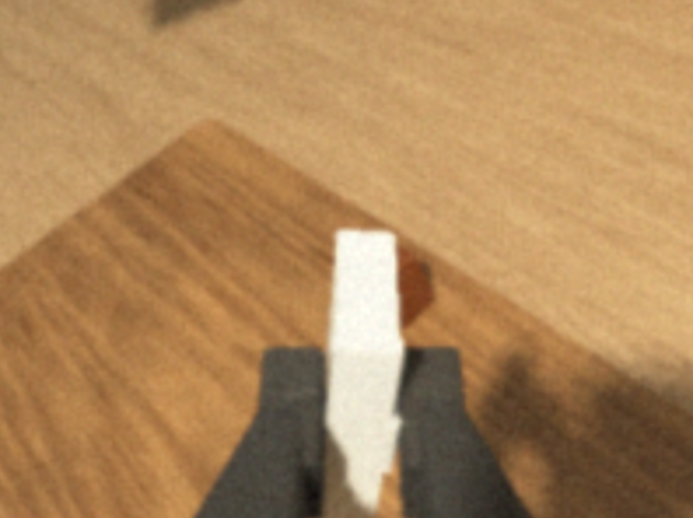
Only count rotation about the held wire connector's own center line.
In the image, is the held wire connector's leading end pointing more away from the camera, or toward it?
Away

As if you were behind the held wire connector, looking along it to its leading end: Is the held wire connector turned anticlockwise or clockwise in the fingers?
Clockwise
